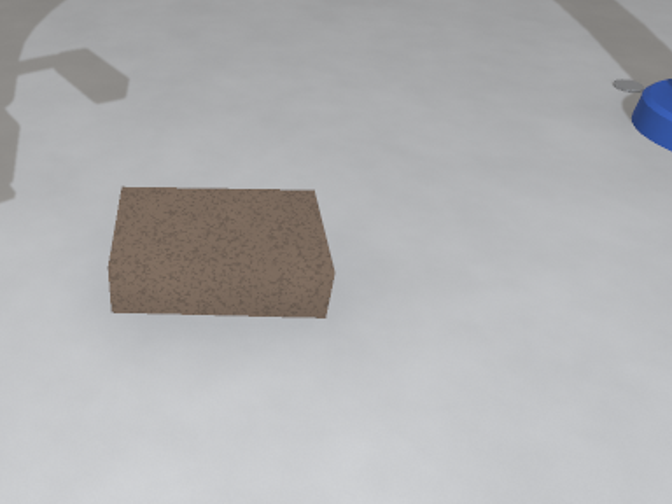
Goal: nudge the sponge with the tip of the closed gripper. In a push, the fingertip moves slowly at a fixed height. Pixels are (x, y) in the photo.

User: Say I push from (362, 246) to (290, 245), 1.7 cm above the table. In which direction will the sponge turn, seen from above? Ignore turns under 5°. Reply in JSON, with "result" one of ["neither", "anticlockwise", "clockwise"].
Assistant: {"result": "neither"}
